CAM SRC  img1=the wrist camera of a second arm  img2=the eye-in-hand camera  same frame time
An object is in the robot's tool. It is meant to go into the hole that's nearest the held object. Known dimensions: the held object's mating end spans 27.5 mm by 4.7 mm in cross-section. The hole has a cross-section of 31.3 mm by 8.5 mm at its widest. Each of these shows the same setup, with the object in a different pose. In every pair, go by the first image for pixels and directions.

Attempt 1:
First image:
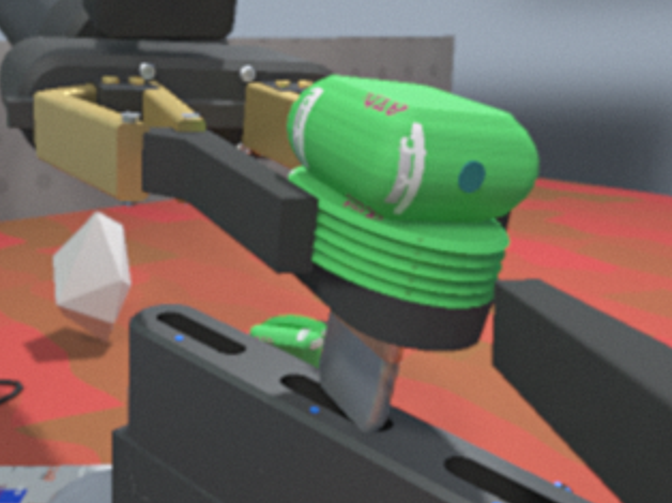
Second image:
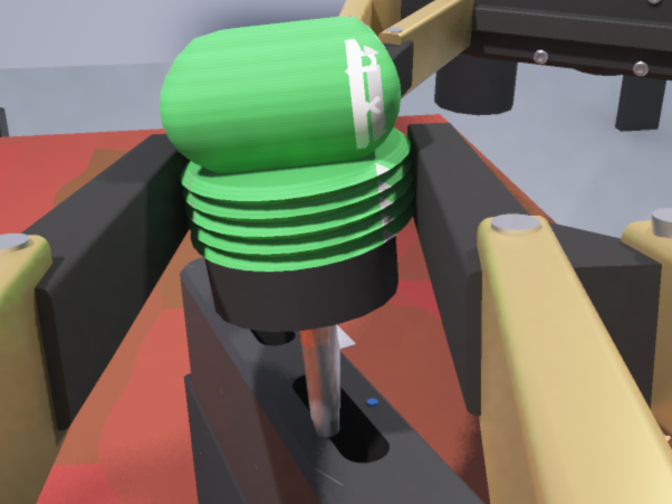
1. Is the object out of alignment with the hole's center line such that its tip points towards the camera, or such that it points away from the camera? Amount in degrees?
towards, 1.2°

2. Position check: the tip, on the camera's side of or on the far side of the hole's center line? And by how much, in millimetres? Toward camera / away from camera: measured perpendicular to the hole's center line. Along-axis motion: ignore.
camera's side, 2 mm

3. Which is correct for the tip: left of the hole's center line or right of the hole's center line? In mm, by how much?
right, 3 mm

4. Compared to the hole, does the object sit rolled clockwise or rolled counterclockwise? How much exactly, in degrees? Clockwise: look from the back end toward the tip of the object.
clockwise, 23.9°

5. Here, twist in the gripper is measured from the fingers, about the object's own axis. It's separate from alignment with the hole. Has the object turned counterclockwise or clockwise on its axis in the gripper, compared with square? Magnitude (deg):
0.0°

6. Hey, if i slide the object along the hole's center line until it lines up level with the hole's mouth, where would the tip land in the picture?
(347, 407)

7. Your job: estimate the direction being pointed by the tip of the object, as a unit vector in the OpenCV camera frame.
[-0.15, 0.89, 0.42]

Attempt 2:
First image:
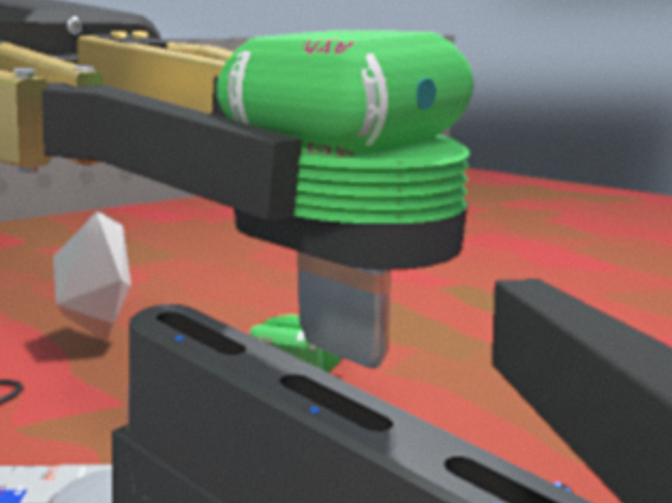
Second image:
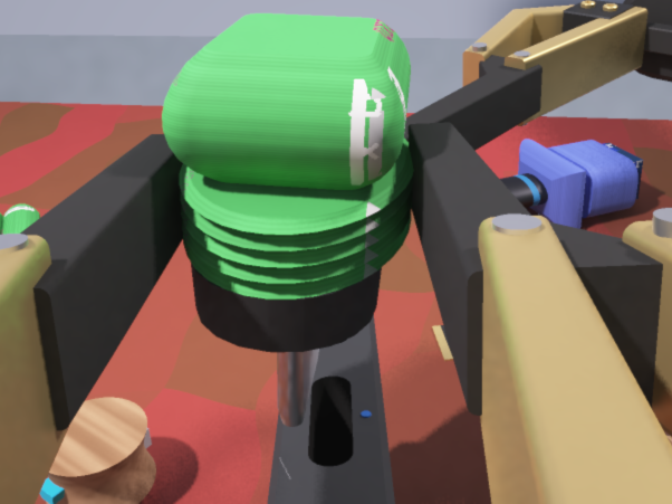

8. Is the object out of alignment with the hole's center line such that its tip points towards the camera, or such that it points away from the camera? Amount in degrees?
towards, 0.9°

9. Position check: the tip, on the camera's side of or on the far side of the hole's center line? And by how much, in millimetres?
far side, 6 mm

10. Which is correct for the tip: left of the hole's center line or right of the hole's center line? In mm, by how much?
0 mm

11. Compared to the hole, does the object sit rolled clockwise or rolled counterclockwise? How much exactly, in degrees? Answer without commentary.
clockwise, 7.0°

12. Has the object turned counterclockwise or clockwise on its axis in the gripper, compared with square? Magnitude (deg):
clockwise, 6.5°

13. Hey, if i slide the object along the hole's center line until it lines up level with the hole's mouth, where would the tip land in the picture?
(337, 388)

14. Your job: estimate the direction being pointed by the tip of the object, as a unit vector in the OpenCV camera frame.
[0.04, 0.91, 0.40]

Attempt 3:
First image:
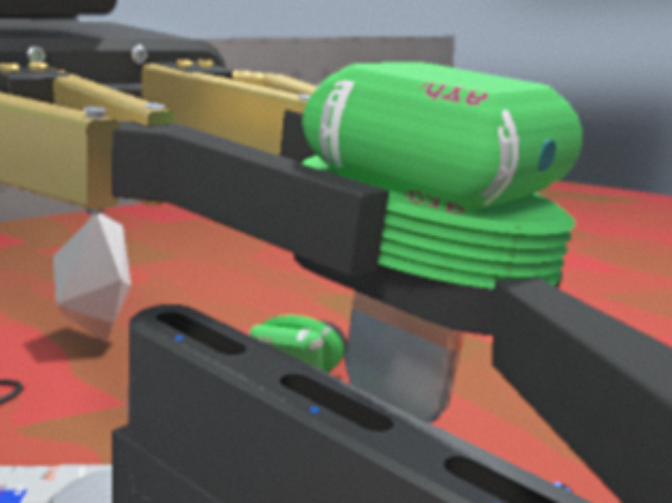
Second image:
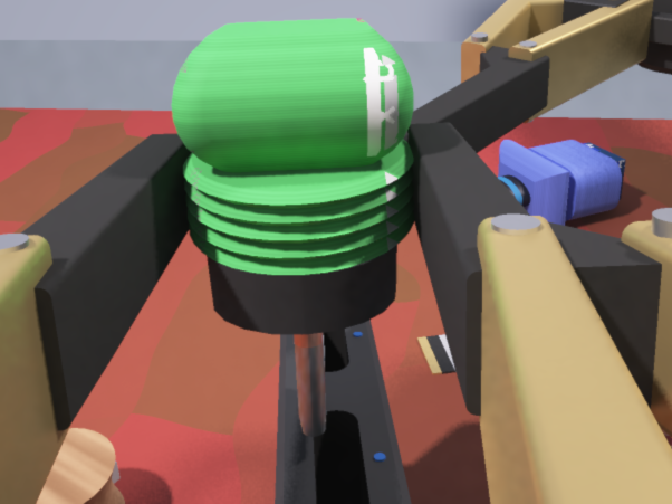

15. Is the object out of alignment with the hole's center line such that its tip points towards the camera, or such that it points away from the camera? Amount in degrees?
away, 0.2°

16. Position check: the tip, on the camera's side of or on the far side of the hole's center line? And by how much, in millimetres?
camera's side, 4 mm

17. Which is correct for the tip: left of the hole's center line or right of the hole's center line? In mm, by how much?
right, 13 mm

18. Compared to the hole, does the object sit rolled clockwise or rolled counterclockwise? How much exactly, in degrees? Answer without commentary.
clockwise, 1.4°

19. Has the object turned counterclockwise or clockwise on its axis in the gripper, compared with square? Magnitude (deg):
counterclockwise, 2.5°

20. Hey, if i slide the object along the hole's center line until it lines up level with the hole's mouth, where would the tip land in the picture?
(388, 417)

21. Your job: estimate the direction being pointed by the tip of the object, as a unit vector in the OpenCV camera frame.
[-0.08, 0.90, 0.44]

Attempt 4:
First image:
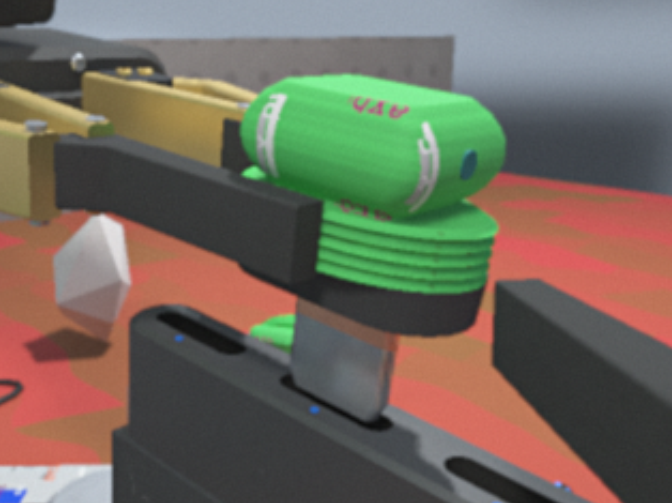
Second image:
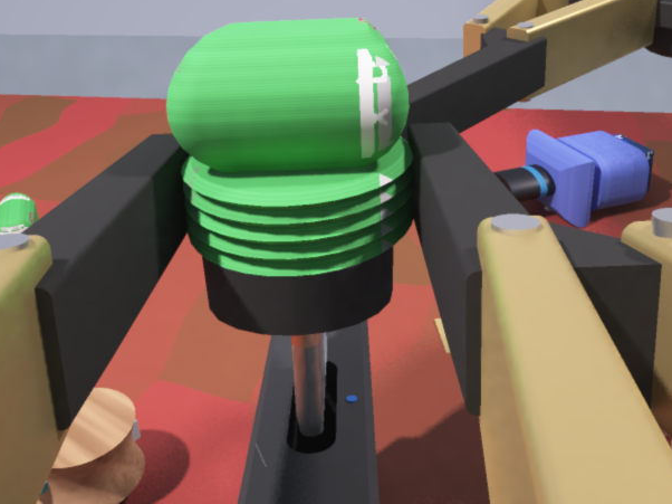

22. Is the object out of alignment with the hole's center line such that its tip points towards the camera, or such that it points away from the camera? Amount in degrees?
0.0°

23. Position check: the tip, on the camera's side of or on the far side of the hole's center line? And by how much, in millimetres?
0 mm

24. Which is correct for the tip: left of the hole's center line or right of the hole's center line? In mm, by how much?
0 mm

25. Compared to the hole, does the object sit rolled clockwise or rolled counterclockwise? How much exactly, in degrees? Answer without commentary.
0.0°

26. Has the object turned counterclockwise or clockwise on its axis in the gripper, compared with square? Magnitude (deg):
0.0°

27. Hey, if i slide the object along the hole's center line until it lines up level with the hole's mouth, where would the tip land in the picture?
(334, 401)

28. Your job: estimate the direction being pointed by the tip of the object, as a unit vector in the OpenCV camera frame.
[-0.08, 0.90, 0.43]

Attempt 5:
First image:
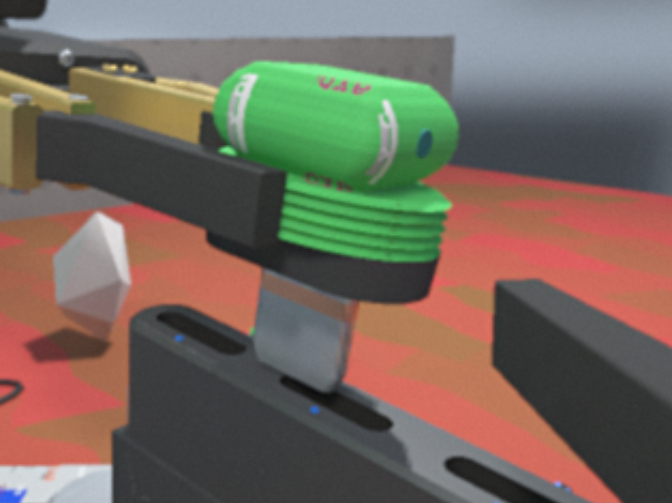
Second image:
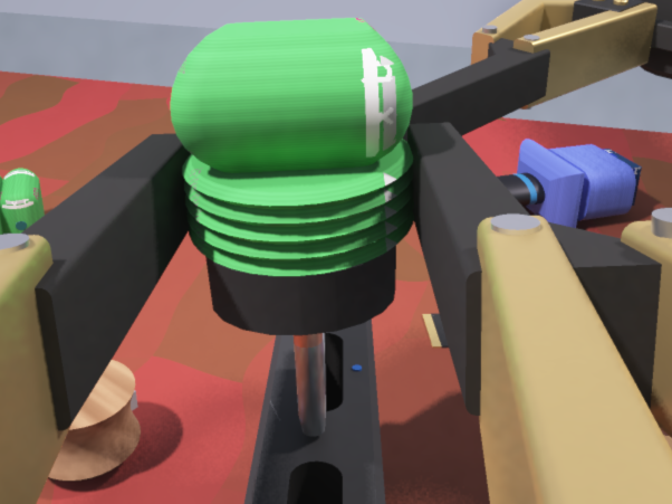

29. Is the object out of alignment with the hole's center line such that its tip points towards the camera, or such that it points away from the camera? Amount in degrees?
towards, 3.0°

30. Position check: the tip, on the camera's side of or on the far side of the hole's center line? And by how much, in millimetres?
far side, 9 mm

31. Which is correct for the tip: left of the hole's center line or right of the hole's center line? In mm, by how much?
left, 10 mm

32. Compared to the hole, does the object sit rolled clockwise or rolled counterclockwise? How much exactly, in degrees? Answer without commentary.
counterclockwise, 2.0°

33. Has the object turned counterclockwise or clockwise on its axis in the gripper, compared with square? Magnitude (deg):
counterclockwise, 2.0°

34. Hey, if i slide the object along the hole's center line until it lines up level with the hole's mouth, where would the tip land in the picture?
(294, 377)

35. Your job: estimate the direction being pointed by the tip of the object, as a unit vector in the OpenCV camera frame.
[-0.13, 0.91, 0.39]

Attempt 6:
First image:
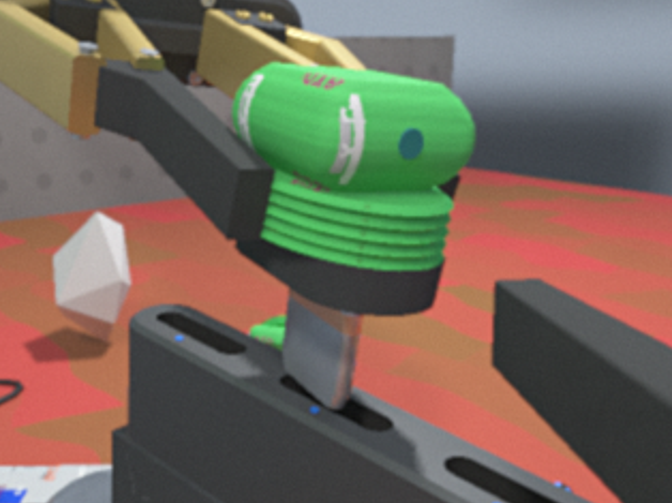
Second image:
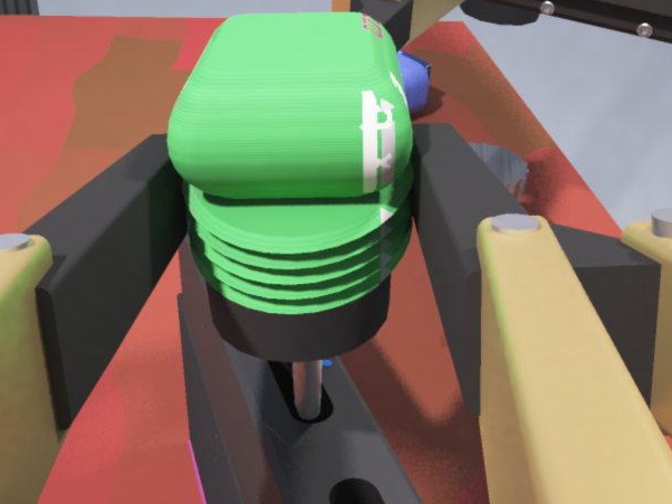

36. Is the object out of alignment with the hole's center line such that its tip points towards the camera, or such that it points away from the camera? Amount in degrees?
towards, 3.3°

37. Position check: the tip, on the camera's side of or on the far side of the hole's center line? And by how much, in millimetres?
far side, 1 mm

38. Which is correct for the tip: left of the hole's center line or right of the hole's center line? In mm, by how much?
left, 5 mm

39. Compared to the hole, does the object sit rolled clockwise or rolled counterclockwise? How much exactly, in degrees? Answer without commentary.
clockwise, 20.5°

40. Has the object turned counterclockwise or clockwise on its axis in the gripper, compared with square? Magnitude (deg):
clockwise, 0.3°

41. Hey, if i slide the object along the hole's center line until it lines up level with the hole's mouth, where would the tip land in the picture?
(311, 394)

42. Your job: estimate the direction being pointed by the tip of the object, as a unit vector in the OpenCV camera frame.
[-0.09, 0.92, 0.38]
